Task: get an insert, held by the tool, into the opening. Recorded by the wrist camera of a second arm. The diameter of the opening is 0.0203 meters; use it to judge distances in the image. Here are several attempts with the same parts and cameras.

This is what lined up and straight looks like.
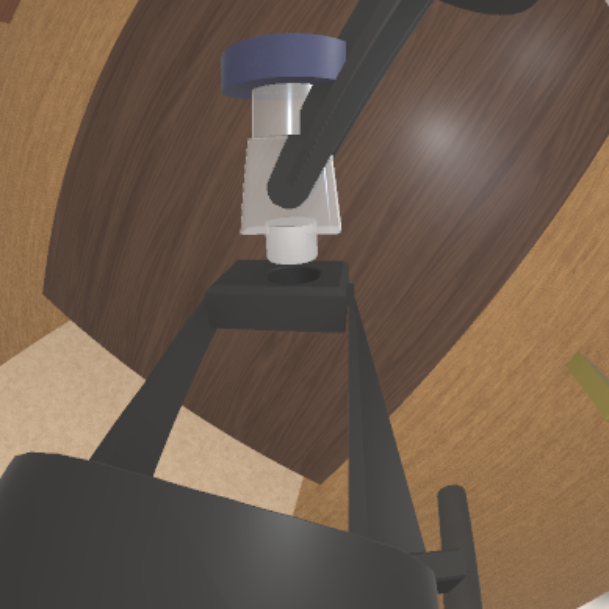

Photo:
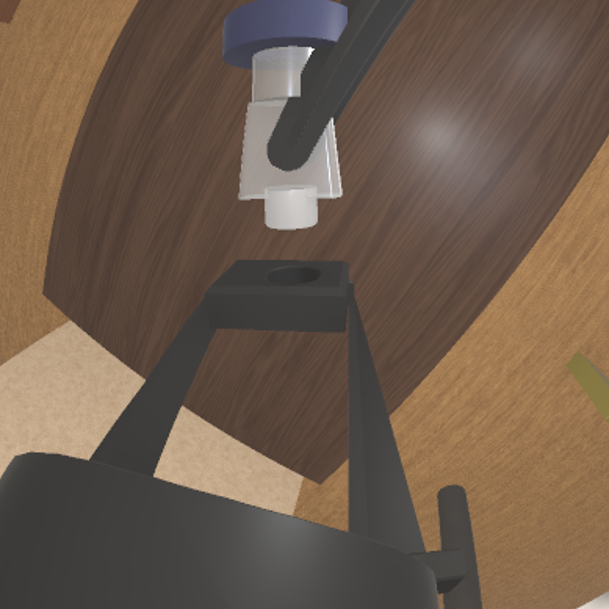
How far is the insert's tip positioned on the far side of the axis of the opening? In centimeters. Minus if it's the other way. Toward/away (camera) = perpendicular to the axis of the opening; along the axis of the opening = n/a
0.00

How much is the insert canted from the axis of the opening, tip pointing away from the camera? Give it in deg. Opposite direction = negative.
0
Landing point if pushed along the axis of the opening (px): (293, 274)
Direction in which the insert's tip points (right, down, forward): [-0.01, 0.91, 0.42]
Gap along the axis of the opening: 1.90 cm

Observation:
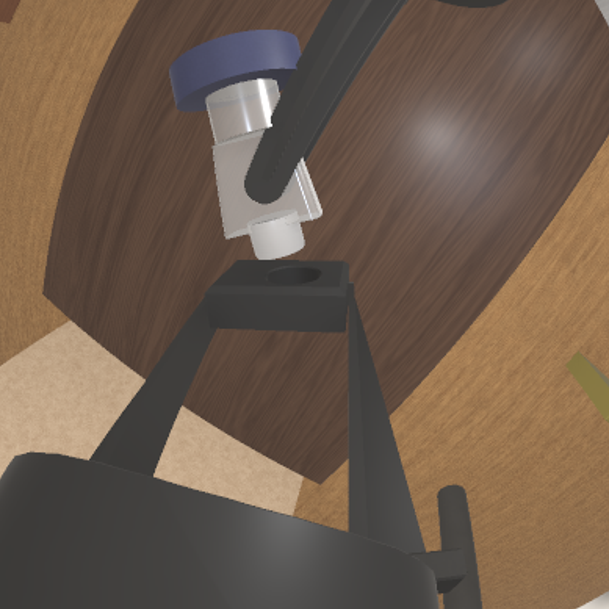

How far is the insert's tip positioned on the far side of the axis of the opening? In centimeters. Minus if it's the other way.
0.09
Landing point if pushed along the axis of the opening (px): (282, 274)
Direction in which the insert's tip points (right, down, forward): [0.20, 0.88, 0.42]
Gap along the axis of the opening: 0.89 cm

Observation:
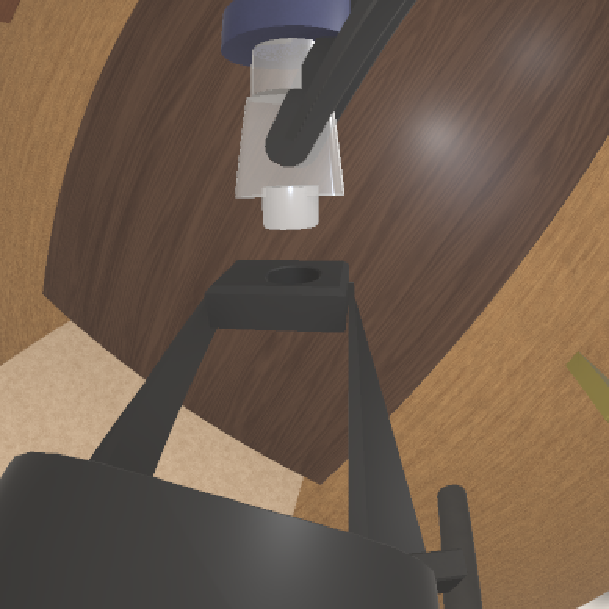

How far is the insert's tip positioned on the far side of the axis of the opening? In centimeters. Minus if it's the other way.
-0.75

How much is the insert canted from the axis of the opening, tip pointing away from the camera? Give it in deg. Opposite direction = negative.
-3
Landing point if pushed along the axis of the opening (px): (293, 281)
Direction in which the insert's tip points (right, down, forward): [-0.01, 0.93, 0.37]
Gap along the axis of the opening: 2.00 cm

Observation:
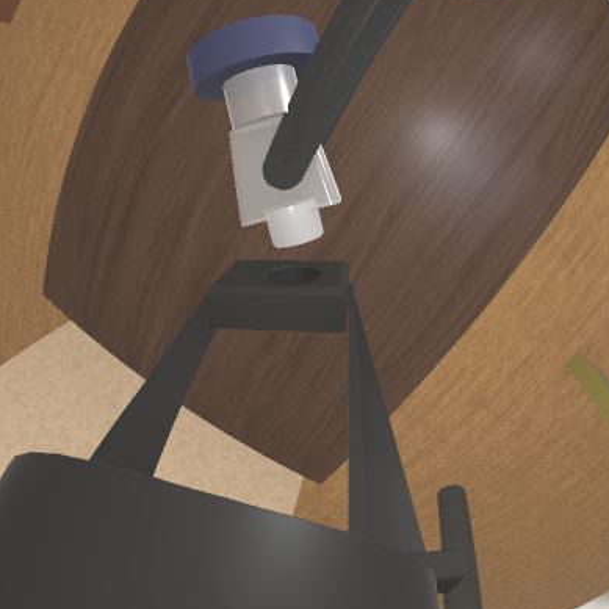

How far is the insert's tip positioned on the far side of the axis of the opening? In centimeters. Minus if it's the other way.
-0.14

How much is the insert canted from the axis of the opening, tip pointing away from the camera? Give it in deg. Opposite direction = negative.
-3
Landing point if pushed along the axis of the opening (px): (300, 275)
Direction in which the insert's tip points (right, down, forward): [0.21, 0.90, 0.39]
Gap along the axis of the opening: 1.35 cm

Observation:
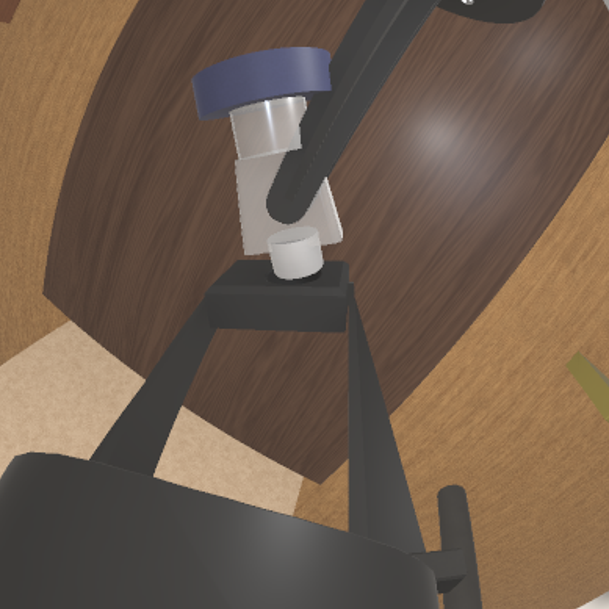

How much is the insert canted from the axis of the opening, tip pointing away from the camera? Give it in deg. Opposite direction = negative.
4
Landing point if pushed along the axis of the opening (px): (299, 274)
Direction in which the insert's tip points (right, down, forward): [0.14, 0.86, 0.49]
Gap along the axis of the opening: 0.22 cm

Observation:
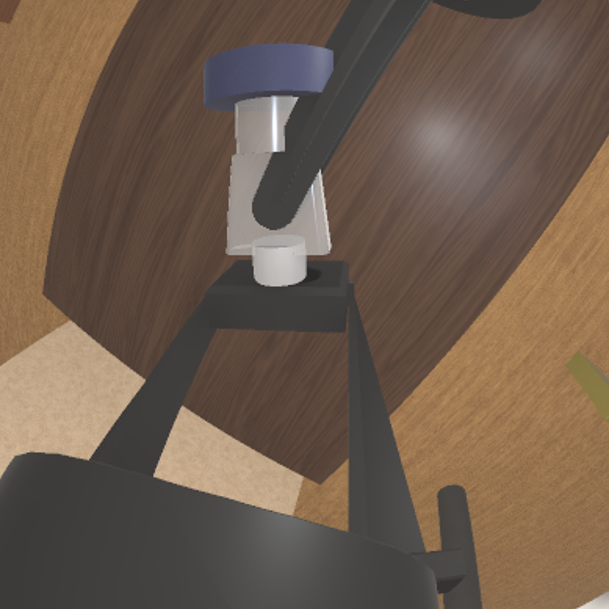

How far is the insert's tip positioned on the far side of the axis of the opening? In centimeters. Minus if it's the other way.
-0.64

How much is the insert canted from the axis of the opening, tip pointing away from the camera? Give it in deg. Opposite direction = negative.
0
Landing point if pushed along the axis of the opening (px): (280, 281)
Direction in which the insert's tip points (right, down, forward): [-0.01, 0.91, 0.42]
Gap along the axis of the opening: 0.14 cm
